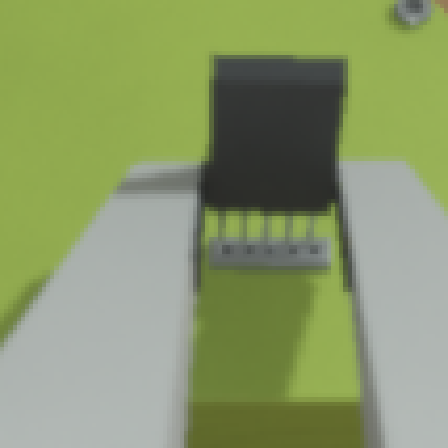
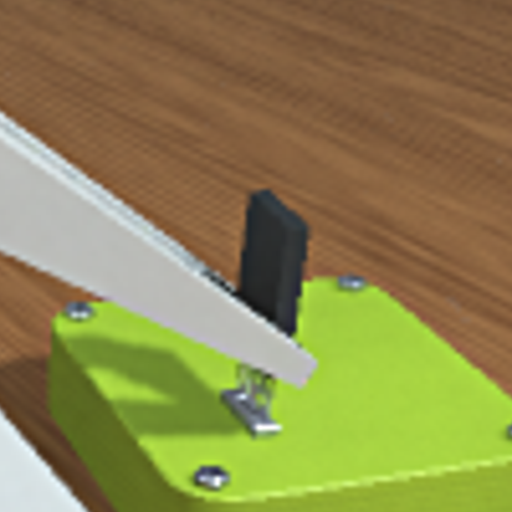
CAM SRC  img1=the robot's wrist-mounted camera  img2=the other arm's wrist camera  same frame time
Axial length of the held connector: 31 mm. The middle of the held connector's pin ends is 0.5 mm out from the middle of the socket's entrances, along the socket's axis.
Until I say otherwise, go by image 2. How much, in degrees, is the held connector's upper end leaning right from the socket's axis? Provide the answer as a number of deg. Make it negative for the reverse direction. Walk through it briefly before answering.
Bottom at [252, 401]
30 mm back along its center line: [278, 213]
If it were straight, that would be at [266, 209]
The difference has a component of 12.1 px right
At about 6.98 px/mm, that's 12.1 / 6.98 = 1.7 mm
Its upper end leans asin(1.7 / 30) = 3° that way, so its bottom points left
Answer: 3
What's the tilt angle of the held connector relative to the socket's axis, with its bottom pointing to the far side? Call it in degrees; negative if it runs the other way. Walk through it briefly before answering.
Bottom at [252, 401]
30 mm back along its center line: [278, 213]
If it were straight, that would be at [266, 209]
The difference has a component of 2.3 px to the near side
At about 2.35 px/mm, that's 2.3 / 2.35 = 1.0 mm
Its upper end leans asin(1.0 / 30) = 2° that way, so its bottom points to the far side
Answer: 2
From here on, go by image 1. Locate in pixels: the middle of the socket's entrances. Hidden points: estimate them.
[270, 249]
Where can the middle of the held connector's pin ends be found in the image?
[265, 241]
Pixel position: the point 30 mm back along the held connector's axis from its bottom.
[279, 72]
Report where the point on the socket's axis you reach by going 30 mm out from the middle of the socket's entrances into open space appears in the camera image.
[268, 90]
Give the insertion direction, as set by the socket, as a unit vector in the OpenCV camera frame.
[-0.06, 0.63, 0.77]
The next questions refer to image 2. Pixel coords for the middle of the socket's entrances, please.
[249, 406]
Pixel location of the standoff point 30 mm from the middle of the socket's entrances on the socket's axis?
[263, 214]
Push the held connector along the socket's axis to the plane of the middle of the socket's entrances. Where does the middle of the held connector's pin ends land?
[252, 404]
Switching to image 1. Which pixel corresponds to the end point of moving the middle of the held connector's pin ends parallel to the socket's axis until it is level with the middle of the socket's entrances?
[265, 243]
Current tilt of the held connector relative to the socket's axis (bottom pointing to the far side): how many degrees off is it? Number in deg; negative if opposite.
-2
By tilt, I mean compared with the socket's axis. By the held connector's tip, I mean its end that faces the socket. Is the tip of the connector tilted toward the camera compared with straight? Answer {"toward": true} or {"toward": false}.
{"toward": true}
